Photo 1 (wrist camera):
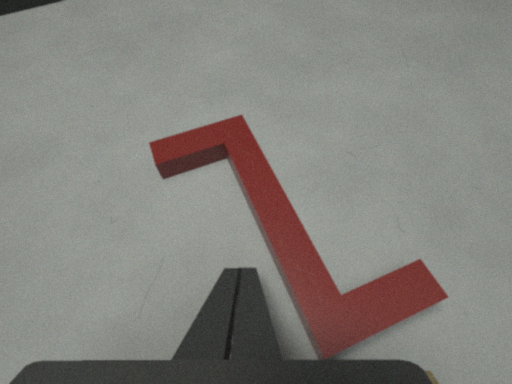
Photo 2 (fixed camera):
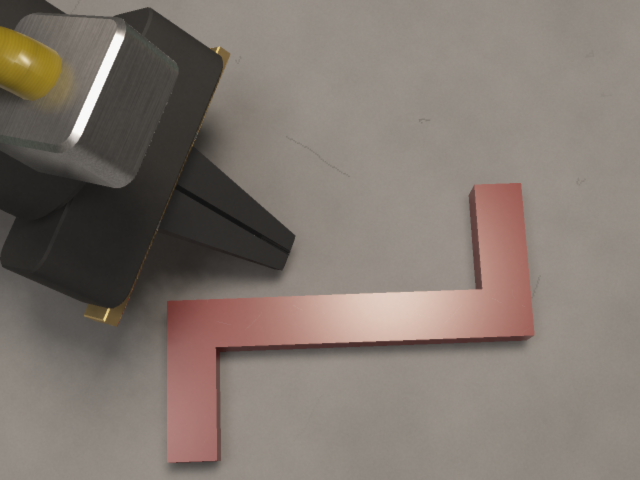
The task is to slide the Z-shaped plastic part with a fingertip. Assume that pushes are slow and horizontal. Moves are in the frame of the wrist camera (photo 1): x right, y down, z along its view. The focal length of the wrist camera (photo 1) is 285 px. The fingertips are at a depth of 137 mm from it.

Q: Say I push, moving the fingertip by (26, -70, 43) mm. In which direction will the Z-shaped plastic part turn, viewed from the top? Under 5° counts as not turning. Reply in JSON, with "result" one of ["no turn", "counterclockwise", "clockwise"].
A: {"result": "clockwise"}

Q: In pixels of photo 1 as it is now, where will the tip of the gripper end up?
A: (285, 141)

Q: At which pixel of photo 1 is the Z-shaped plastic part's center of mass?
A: (272, 213)

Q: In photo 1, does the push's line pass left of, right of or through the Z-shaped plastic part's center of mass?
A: Left of it
